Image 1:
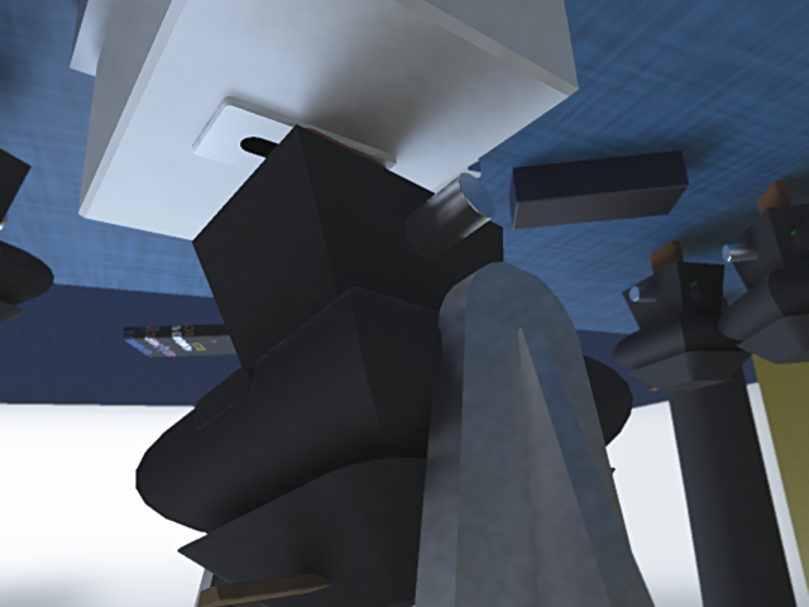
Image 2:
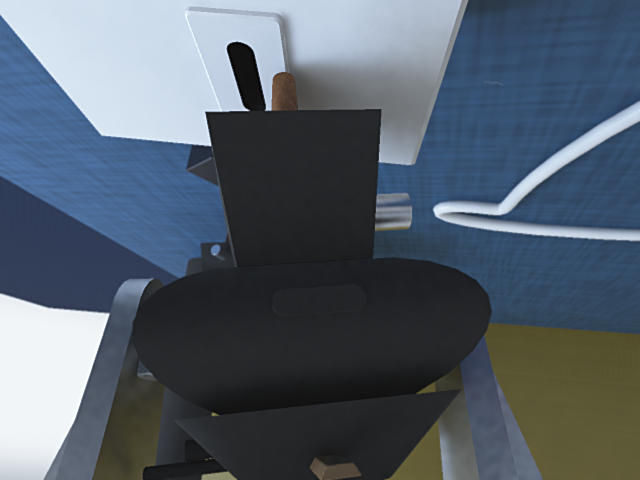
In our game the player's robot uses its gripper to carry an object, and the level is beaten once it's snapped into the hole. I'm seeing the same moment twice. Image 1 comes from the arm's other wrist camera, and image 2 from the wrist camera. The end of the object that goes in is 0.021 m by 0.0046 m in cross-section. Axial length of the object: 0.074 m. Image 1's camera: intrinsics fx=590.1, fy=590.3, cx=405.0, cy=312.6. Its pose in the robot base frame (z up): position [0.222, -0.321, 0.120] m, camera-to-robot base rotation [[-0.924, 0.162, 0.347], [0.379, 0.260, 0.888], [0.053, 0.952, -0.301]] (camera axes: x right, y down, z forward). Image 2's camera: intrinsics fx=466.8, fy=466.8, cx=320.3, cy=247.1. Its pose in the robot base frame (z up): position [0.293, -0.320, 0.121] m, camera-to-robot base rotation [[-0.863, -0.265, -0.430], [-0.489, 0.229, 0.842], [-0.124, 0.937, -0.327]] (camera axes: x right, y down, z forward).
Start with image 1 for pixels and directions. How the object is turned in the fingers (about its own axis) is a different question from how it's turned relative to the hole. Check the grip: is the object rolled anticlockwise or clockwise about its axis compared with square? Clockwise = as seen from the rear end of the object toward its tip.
Clockwise
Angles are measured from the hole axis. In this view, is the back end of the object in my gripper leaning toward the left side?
No
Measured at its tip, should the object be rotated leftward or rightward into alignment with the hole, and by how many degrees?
Rightward, 7°
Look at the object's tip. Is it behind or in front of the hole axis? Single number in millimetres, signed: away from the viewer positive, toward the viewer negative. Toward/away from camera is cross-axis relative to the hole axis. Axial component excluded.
-3
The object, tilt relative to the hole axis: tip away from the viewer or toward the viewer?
Away
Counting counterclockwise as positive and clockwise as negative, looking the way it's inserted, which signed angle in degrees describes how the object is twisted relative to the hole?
-8°
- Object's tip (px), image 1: (342, 154)
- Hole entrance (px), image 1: (298, 159)
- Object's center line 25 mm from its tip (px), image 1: (365, 270)
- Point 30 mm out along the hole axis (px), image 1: (297, 314)
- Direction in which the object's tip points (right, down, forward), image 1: [-0.19, -0.87, 0.46]
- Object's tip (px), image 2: (281, 103)
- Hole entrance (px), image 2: (248, 80)
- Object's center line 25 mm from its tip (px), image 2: (291, 208)
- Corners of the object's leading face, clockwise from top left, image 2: (272, 72), (294, 72), (289, 128), (270, 129)
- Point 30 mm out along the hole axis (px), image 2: (219, 212)
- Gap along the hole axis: 1 mm
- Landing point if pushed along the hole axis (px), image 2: (282, 100)
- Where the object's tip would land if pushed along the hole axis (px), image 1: (342, 150)
